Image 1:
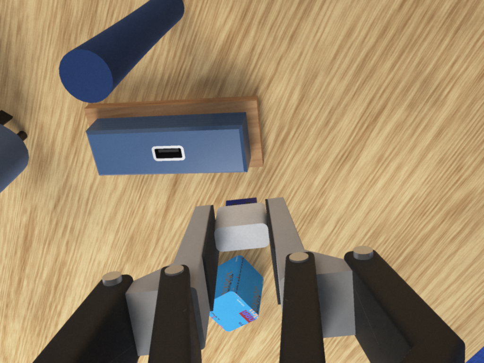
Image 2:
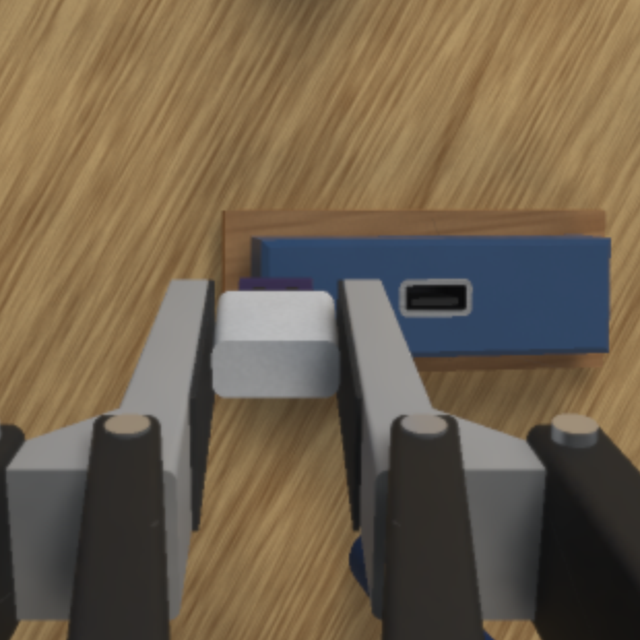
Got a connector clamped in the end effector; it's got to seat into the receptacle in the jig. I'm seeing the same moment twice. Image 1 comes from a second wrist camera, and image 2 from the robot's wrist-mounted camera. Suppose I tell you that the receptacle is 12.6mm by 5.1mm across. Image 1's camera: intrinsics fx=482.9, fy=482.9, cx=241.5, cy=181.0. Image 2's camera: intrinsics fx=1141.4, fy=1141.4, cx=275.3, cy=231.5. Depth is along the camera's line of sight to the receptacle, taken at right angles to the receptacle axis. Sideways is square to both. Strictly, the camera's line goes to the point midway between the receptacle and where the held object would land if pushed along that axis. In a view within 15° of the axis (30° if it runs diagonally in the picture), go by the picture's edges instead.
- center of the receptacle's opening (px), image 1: [168, 153]
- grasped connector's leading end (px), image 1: [241, 204]
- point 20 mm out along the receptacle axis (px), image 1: [155, 175]
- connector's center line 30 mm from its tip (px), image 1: [241, 234]
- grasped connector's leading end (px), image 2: [275, 289]
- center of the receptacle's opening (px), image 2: [436, 297]
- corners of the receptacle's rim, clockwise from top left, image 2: [405, 285], [466, 284], [466, 310], [405, 311]
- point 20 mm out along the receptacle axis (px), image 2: [469, 309]
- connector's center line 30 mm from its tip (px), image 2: [275, 362]
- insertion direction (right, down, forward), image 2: [-0.17, -0.05, 0.99]
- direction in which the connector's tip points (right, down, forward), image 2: [0.00, -0.29, 0.96]
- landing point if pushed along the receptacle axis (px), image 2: [246, 273]
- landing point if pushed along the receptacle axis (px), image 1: [252, 161]

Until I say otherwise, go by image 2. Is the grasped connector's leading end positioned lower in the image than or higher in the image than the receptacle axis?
higher

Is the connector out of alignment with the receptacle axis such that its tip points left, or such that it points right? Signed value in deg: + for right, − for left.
9

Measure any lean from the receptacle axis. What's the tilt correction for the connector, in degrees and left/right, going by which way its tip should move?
9° left

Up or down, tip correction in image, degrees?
Down 14°

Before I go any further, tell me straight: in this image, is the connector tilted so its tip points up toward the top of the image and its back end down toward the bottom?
Yes
